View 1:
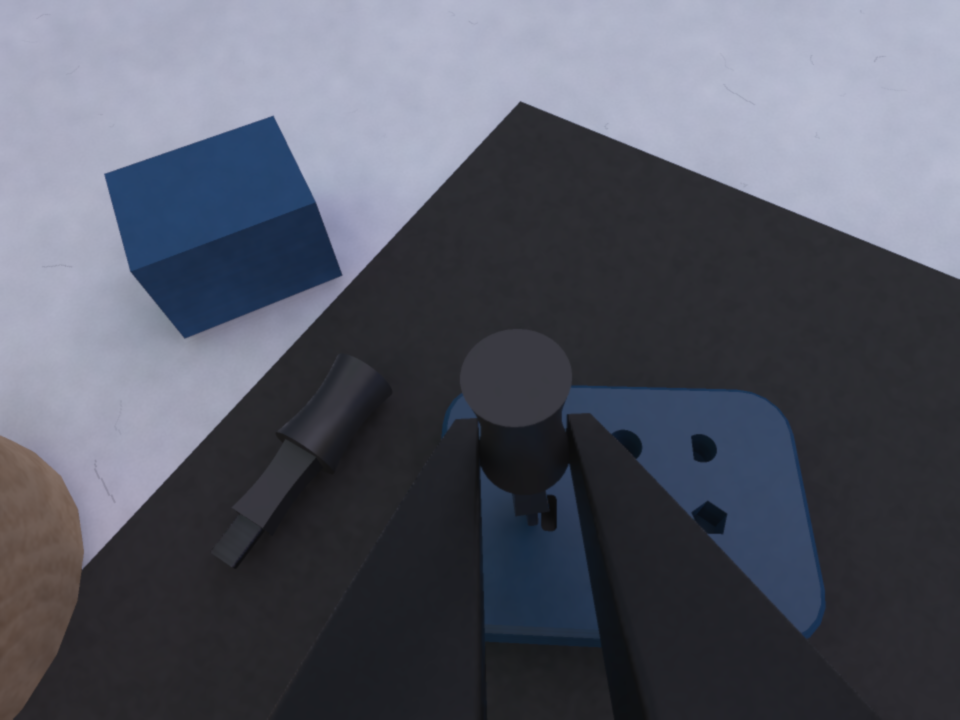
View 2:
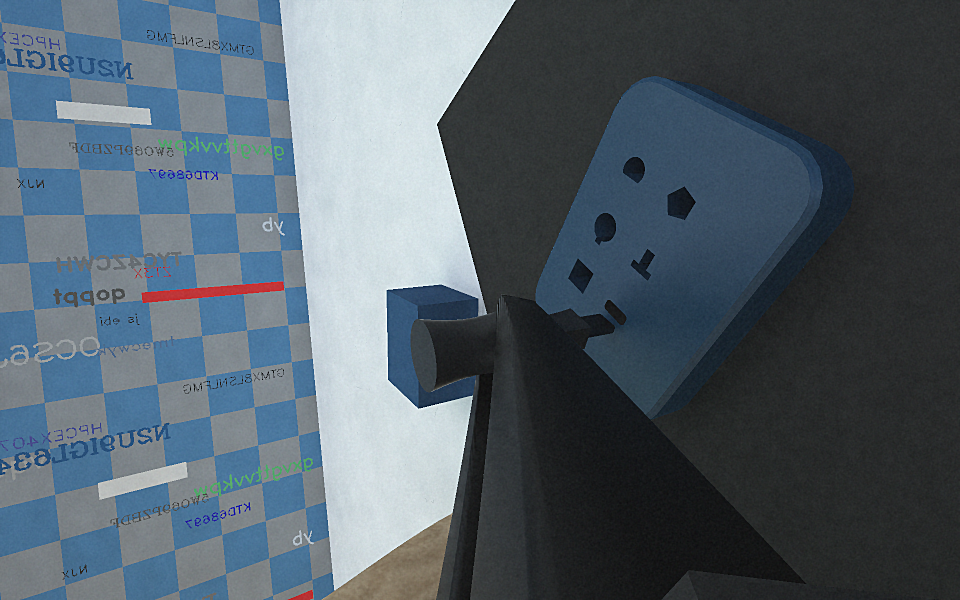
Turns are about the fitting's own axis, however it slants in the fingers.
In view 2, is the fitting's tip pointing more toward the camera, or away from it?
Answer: Away
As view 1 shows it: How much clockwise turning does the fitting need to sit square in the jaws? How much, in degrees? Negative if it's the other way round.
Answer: 5
